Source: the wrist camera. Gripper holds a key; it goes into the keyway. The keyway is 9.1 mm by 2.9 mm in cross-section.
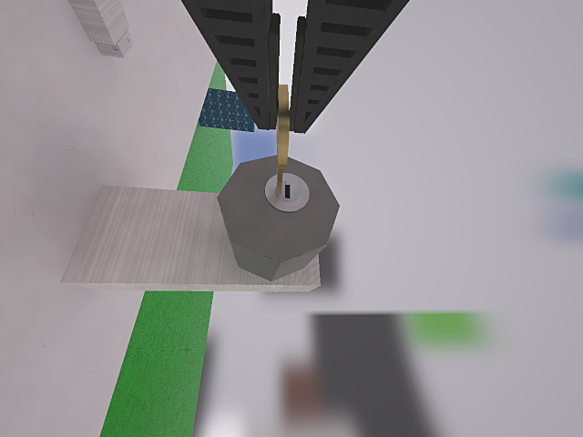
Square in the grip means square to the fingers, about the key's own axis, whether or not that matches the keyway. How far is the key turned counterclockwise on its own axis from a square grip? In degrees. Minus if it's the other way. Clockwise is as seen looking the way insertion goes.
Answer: 5.5
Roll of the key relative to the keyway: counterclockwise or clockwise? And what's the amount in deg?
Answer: 1.6 degrees counterclockwise
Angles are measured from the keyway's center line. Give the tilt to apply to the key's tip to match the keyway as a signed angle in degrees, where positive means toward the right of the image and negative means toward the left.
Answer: -4.6°
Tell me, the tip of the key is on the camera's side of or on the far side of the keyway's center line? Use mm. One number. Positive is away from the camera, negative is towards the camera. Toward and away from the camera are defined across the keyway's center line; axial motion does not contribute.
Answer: -1
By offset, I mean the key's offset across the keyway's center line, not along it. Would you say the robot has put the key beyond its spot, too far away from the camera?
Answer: No
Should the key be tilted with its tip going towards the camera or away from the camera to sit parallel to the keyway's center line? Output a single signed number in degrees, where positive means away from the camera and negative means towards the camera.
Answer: -1.4
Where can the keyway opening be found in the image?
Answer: (287, 191)
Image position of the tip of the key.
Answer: (278, 190)
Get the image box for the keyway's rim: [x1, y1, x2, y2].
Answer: [285, 184, 290, 198]
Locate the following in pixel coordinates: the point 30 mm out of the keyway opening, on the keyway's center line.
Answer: (297, 156)
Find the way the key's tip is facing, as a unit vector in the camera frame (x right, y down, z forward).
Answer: [-0.07, 0.42, 0.91]
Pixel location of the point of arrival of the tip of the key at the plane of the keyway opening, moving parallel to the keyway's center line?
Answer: (278, 191)
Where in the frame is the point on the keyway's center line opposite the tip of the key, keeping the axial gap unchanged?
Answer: (287, 191)
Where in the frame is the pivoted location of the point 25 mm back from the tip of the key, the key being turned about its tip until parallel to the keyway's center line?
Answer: (284, 162)
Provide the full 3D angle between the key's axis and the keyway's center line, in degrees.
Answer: 4.8
